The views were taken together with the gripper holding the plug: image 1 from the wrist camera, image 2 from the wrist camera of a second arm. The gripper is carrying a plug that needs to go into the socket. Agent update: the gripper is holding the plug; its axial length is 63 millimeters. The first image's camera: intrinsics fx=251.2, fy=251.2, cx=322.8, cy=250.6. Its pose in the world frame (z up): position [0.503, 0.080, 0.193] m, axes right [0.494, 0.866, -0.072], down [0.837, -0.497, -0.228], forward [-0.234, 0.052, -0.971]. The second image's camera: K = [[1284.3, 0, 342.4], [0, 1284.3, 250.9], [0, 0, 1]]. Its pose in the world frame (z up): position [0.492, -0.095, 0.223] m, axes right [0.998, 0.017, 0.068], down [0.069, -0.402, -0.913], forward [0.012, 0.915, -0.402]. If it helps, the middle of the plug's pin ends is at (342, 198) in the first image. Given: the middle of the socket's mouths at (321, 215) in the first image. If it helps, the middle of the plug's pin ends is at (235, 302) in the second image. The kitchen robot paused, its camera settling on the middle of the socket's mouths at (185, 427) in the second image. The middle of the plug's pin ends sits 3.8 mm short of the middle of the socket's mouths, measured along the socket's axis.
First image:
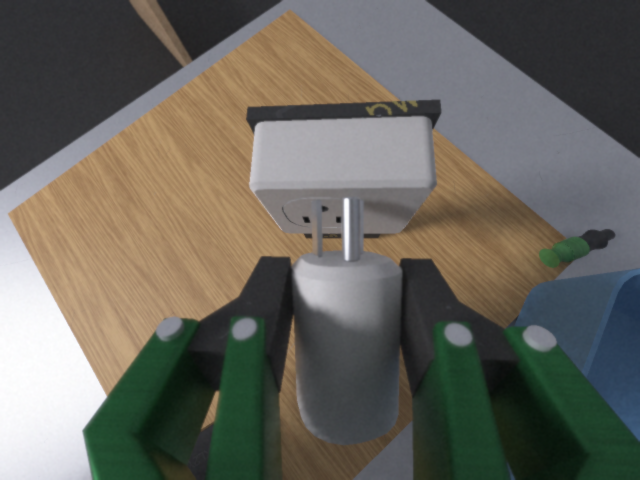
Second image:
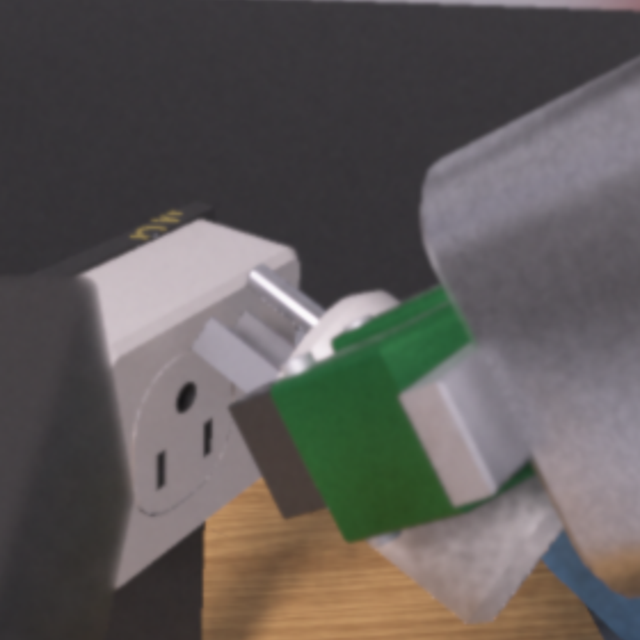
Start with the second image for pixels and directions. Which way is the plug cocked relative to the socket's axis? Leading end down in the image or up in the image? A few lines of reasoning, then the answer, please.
Leading end at (235, 302)
50 mm back along its center line: (476, 492)
If it were straight, that would be at (508, 399)
The difference has a component of 97.6 px down in the image
At about 6.65 px/mm, that's 97.6 / 6.65 = 14.7 mm
Its rear end leans asin(14.7 / 50) = 17° that way, so its leading end points up in the image
Answer: Up
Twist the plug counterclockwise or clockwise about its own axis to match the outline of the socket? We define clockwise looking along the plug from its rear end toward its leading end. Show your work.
Across its leading end, its midline runs from (210, 341) to (260, 262)
Matched to the socket, that would run from (219, 337) to (251, 265)
So it's rolled about 20° clockwise
Answer: Counterclockwise
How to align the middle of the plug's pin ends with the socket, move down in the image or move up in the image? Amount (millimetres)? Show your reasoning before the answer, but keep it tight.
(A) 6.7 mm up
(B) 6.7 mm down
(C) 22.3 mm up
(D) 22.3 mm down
Leading end at (235, 302), socket at (185, 427)
Gap along the axis ≈ 3.8 mm
Pushed straight in, it lands at (216, 296)
Its miss has a component of 134.2 px up in the image
Scale that way ≈ 6.01 px/mm
Offset = 134.2 / 6.01 = 22.3 mm
Answer: D
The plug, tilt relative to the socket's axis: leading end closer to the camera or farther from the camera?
Closer
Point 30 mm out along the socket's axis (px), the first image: (319, 298)
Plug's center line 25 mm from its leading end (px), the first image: (343, 286)
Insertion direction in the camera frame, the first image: [0.02, -0.97, 0.23]
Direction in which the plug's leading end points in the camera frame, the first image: [-0.02, -0.99, -0.14]
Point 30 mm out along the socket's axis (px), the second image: (335, 490)
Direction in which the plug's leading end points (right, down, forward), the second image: [-0.77, -0.58, 0.27]
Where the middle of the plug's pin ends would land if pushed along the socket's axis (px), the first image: (342, 186)
